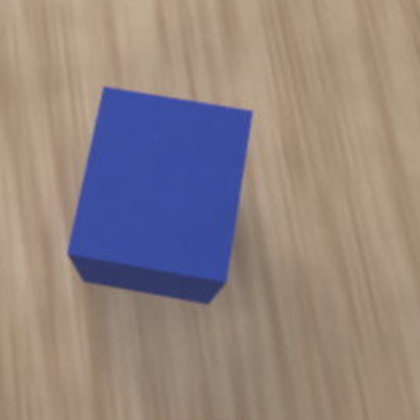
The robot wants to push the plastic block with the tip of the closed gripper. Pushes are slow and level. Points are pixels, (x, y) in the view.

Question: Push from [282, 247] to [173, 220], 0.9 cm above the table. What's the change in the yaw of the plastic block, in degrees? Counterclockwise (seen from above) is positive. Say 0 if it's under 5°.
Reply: 0
